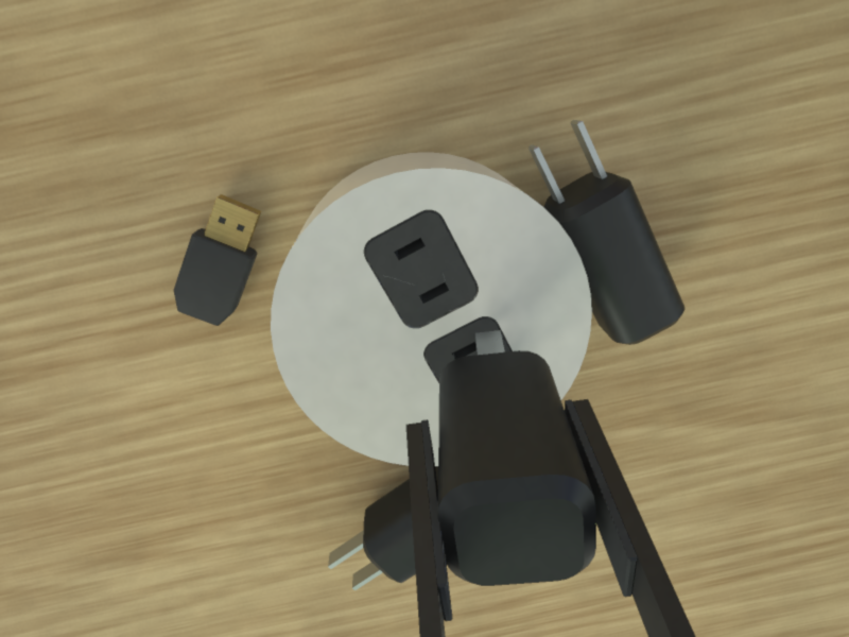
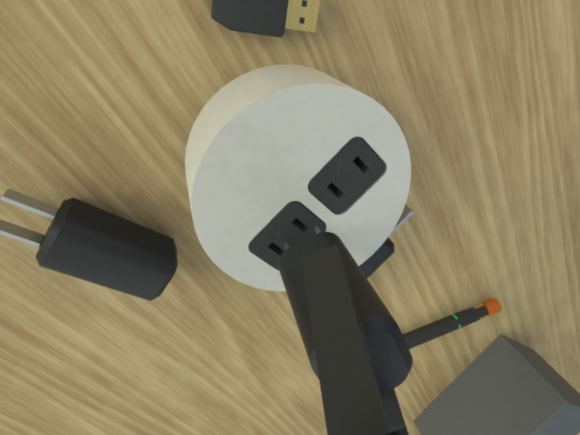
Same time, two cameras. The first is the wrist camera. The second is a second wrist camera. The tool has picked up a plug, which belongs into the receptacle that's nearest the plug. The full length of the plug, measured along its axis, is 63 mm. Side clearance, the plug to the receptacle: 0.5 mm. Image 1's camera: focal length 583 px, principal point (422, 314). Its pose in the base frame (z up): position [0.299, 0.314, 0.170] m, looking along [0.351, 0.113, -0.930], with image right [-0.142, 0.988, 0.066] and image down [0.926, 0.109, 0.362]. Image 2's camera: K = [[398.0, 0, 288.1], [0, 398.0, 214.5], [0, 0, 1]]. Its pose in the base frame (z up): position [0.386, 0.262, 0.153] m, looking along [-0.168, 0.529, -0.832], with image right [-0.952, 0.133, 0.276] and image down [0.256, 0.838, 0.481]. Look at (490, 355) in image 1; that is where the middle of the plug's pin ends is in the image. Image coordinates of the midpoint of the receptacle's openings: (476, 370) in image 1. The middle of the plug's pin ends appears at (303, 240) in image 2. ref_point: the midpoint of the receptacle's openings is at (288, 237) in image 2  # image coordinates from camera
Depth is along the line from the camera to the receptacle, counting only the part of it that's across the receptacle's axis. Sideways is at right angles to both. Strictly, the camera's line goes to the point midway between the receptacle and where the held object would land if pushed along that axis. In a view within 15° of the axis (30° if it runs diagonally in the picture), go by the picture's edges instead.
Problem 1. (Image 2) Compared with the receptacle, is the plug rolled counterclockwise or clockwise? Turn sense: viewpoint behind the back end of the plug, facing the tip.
clockwise
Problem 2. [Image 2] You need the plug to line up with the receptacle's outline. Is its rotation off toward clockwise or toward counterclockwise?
It's off toward clockwise.
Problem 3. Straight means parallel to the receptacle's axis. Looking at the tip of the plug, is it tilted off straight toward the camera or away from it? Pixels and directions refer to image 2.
Away
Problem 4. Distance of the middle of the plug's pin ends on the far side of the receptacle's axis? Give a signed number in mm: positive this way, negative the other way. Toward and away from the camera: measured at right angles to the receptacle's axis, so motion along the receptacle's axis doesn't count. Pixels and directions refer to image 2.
+3.6
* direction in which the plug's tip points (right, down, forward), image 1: [0.03, -0.41, 0.91]
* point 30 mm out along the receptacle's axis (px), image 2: (315, 289)
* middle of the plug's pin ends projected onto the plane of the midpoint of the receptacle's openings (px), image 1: (488, 353)
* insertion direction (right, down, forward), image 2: [-0.28, -0.48, 0.83]
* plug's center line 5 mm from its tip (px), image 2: (306, 247)
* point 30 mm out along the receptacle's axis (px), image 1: (498, 433)
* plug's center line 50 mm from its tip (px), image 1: (511, 489)
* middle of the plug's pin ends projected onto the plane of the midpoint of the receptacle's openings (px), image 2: (302, 238)
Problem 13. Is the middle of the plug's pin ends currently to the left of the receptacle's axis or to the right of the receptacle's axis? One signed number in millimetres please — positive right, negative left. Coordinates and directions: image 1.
+4.4
